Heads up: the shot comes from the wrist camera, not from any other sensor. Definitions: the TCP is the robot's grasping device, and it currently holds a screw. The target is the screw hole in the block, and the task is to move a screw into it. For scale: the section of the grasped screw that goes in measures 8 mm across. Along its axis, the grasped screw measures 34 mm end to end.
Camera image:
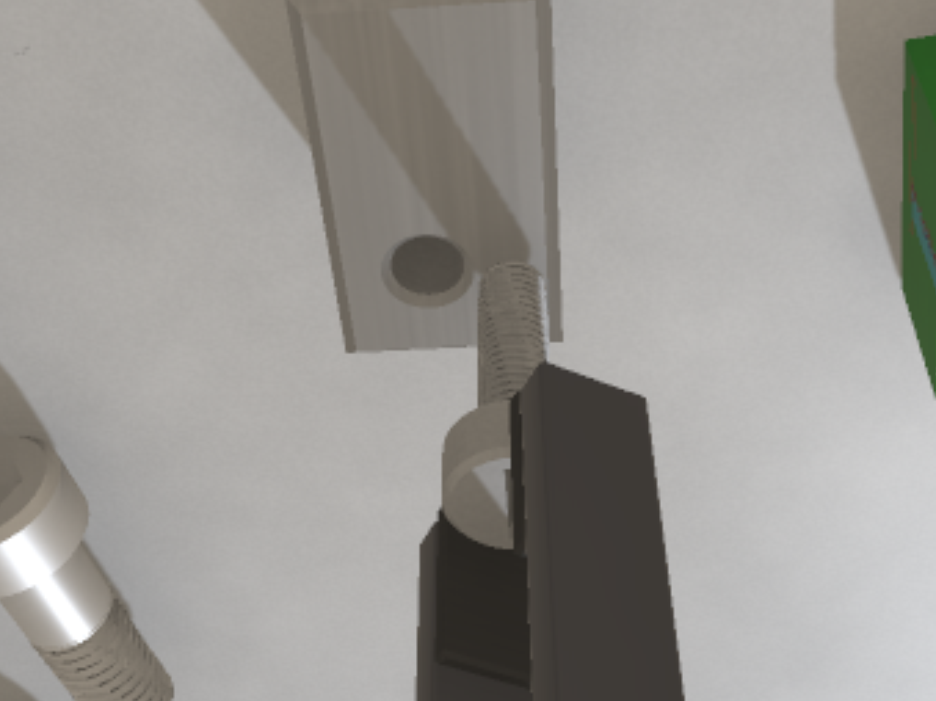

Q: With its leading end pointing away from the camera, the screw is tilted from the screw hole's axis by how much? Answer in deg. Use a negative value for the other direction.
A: 0

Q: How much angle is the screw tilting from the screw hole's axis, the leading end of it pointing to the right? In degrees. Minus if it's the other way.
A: 0

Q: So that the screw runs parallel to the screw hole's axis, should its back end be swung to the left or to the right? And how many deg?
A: 0°

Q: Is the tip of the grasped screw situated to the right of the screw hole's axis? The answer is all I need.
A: yes

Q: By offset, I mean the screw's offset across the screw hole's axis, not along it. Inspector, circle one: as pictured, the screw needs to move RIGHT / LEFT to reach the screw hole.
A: Left
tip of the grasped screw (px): (512, 286)
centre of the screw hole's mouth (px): (427, 271)
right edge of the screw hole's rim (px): (464, 272)
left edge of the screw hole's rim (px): (390, 271)
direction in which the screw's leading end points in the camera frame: [0.01, -0.72, 0.69]
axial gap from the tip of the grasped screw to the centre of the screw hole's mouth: 2 mm
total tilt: 0°
